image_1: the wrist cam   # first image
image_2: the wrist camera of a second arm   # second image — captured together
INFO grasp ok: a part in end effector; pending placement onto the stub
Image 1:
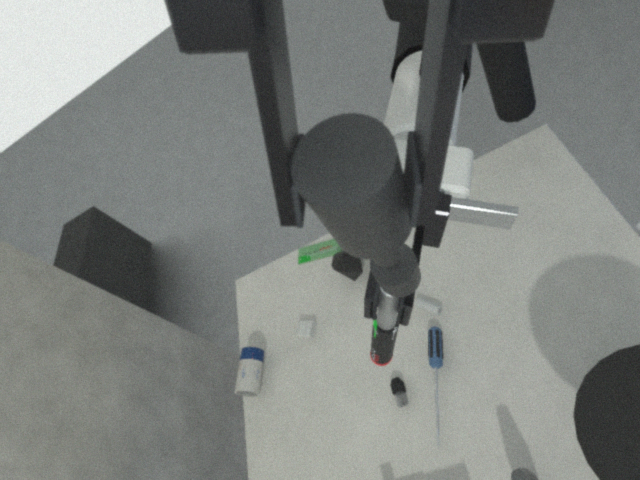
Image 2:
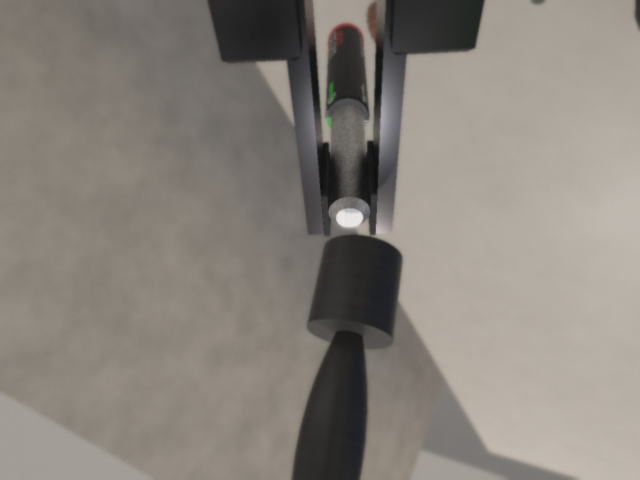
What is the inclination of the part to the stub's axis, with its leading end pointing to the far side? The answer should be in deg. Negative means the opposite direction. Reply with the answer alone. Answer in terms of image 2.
-13.4
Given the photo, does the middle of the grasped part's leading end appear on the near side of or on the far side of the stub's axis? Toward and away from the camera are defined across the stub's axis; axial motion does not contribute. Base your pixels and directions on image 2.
Far side
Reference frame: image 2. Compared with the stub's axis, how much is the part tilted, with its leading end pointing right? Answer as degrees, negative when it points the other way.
10.5
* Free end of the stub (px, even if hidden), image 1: (391, 284)
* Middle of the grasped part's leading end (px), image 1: (399, 276)
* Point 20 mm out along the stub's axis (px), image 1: (394, 263)
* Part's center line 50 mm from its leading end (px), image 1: (380, 237)
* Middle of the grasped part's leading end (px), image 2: (362, 254)
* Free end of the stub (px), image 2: (349, 217)
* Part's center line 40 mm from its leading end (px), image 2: (333, 431)
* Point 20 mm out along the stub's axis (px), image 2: (350, 279)
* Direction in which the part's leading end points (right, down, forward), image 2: [0.19, -0.86, 0.47]
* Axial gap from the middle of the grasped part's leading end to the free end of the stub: 11 mm
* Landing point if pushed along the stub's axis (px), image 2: (361, 221)
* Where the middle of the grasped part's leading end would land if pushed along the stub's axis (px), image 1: (397, 287)
